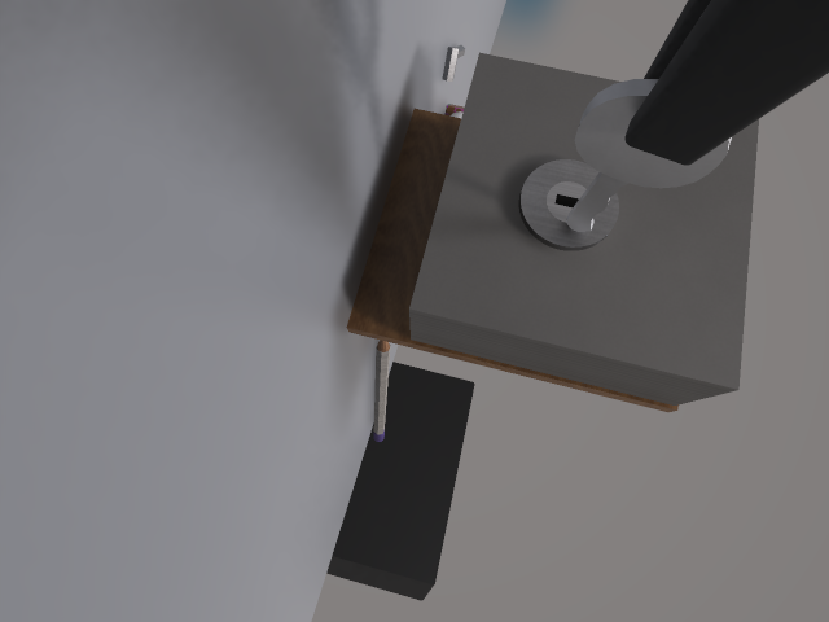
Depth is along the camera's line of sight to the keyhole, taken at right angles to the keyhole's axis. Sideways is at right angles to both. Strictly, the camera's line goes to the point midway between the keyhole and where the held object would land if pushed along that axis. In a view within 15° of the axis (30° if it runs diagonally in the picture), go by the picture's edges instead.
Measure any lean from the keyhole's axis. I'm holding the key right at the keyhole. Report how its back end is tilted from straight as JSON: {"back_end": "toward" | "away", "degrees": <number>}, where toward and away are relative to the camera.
{"back_end": "toward", "degrees": 2}

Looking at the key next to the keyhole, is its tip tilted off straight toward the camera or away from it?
Its tip is tilted off away from the camera.

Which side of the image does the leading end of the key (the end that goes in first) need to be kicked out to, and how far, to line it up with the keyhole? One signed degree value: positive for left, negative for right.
-3°

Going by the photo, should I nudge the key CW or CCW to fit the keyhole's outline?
Nudge it 6° CCW.

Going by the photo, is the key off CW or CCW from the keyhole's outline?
It's off 6° CW.

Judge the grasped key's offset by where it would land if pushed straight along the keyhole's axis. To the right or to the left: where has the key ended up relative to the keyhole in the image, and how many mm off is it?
To the right, 5.2 mm

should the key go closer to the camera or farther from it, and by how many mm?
farther from the camera, 6.1 mm
